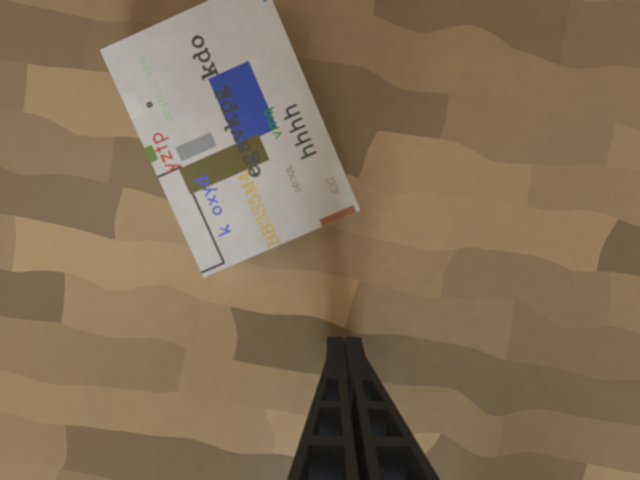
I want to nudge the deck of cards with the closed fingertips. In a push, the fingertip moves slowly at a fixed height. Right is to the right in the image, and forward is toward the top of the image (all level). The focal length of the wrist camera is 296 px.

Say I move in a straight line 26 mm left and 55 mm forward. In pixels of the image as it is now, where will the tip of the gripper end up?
[275, 215]

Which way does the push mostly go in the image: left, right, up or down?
up

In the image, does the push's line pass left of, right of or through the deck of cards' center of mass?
Through it

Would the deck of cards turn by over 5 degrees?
No

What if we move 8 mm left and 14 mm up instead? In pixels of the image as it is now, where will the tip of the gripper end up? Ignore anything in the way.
[324, 372]

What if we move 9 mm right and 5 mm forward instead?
[365, 343]

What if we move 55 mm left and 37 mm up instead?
[151, 414]

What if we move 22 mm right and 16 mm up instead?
[412, 375]
